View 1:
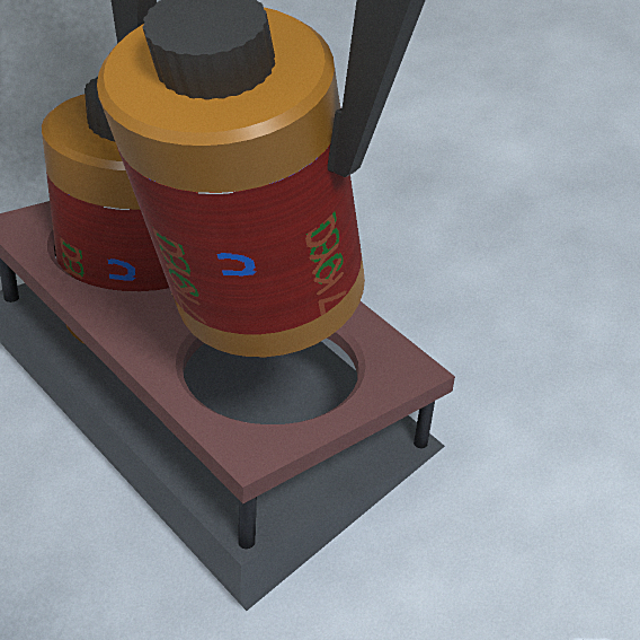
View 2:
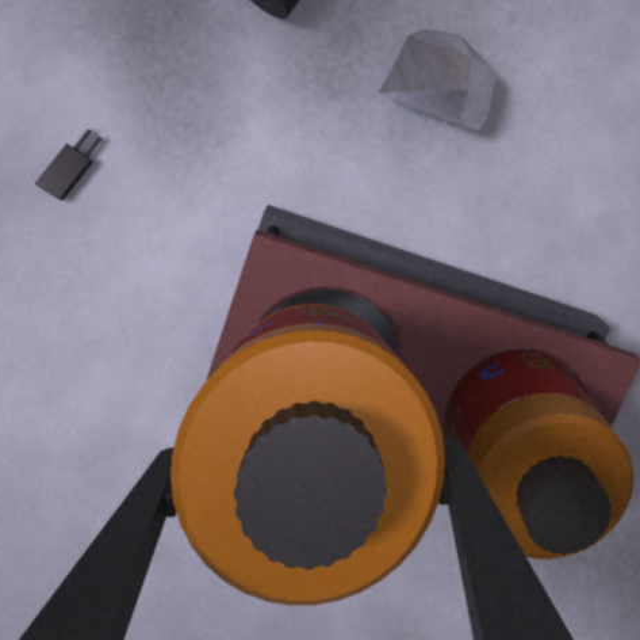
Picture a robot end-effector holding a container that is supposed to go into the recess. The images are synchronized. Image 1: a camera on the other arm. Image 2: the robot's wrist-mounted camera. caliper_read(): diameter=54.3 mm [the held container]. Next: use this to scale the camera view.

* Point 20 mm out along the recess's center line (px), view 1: [275, 312]
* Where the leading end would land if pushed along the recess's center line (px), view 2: [316, 344]
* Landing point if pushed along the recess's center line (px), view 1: [270, 377]
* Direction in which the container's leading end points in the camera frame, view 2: [-0.14, 0.04, 0.99]
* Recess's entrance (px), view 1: [273, 361]
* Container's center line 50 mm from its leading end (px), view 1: [241, 162]
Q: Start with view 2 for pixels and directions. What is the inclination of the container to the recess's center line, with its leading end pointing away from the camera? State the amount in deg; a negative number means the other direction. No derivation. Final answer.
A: +16
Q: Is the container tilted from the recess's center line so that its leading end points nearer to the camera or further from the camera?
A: Further
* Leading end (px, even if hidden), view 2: [312, 387]
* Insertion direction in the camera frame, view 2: [-0.10, -0.23, 0.97]
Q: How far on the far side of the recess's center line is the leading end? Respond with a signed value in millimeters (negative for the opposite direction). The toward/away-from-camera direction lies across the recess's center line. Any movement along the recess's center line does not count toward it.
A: -6.7
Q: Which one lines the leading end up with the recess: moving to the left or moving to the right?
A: Right
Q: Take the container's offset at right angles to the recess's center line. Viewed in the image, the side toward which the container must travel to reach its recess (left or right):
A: Right
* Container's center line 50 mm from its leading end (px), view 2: [312, 429]
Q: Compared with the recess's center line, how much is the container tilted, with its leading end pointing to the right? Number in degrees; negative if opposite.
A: -1
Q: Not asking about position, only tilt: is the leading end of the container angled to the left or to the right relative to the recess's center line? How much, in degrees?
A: Left, 1°
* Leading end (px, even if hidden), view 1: [273, 289]
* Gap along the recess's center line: 35.1 mm
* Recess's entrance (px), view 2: [326, 361]
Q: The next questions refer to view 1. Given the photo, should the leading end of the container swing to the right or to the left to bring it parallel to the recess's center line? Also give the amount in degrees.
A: Left, 11°
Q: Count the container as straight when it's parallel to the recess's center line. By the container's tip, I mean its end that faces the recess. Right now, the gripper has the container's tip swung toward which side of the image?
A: Right
